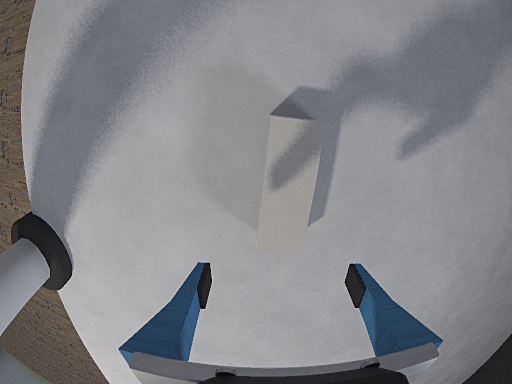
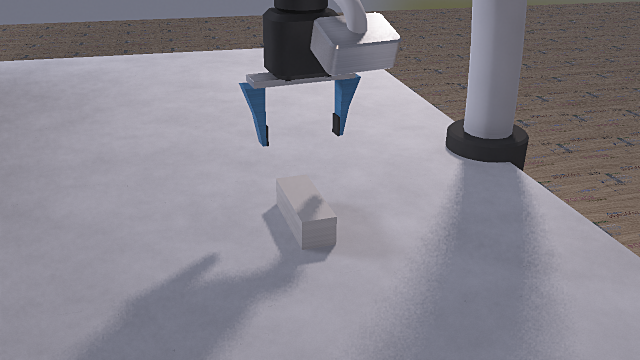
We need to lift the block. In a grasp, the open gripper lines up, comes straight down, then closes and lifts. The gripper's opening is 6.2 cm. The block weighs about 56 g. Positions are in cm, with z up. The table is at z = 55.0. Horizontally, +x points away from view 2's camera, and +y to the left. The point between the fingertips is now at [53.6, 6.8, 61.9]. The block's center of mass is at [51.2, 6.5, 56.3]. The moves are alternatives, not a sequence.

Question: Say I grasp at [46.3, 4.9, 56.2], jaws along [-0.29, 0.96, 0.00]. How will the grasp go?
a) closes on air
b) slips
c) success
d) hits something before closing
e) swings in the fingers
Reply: a

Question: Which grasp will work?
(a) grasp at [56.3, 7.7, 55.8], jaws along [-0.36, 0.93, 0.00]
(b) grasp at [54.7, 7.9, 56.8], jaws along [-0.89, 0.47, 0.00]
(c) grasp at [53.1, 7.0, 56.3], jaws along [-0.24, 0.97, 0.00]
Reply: (c)

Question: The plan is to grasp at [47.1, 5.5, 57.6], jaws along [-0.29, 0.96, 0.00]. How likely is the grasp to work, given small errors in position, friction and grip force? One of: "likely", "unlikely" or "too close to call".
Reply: too close to call

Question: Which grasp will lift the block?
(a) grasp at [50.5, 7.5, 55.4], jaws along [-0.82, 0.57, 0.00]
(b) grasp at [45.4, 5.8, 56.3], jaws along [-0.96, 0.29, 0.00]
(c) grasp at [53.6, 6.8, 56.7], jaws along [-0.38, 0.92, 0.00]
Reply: (c)

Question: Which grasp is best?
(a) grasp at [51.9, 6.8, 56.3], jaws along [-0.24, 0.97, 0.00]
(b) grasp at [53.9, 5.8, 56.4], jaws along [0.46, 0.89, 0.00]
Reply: (a)
